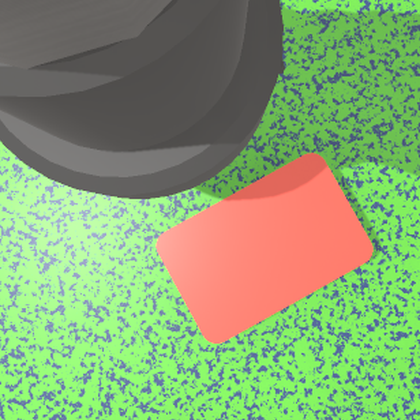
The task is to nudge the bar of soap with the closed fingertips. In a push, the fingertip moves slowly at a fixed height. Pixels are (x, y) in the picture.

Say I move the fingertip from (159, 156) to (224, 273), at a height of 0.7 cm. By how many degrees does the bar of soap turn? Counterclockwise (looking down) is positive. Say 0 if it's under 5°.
38
